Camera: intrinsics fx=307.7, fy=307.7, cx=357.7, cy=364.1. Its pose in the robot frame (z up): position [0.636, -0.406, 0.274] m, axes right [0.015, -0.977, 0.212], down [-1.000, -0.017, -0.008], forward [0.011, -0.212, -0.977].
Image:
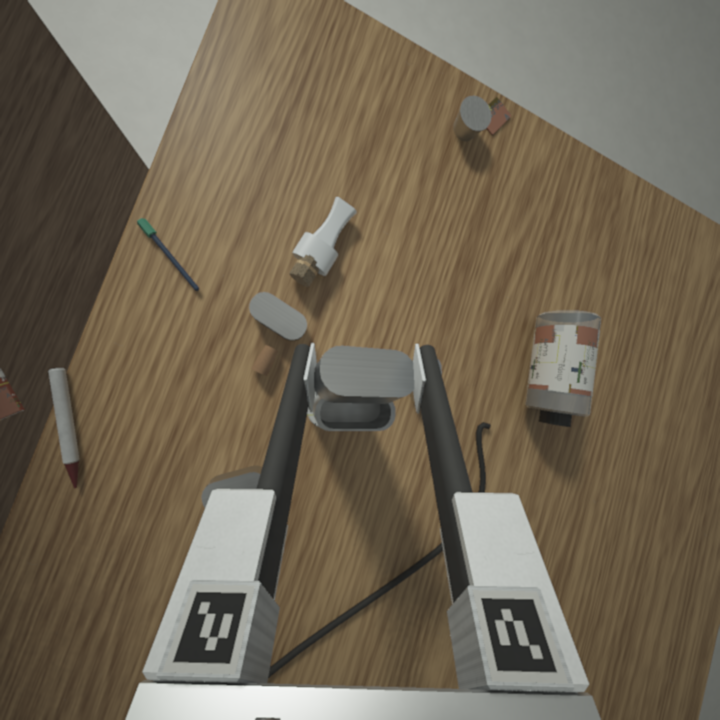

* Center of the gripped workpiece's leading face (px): (358, 380)
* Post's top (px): (356, 413)
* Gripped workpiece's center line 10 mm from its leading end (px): (365, 375)
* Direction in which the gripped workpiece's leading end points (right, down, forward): [-0.33, 0.29, 0.90]
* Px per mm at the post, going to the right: 1.8
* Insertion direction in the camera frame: [-0.21, 0.01, 0.98]
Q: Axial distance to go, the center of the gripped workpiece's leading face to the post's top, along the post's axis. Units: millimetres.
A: Unclear from nearly end-on: probably 0 to 12 mm. A look from the side would help.
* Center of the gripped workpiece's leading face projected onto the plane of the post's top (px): (356, 380)
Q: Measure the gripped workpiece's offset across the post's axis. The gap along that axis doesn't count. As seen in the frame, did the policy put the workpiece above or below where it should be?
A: Above
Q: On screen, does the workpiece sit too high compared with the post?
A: Yes
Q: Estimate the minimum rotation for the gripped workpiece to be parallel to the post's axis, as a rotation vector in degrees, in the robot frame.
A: [-8, -17, 0]
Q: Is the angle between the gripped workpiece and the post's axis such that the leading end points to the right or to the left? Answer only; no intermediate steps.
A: Left
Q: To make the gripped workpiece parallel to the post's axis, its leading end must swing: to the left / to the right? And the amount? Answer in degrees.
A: 8° right
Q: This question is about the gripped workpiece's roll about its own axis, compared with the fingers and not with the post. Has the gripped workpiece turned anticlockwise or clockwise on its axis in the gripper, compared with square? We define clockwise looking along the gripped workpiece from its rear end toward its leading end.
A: Anticlockwise
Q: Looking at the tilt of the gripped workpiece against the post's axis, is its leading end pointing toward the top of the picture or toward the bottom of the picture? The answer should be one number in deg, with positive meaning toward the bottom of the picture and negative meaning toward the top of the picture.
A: 17
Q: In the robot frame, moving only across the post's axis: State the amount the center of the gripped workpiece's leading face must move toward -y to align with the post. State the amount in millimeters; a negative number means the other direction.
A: 0
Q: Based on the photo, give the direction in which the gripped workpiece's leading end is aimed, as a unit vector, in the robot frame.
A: [-0.29, 0.13, -0.95]
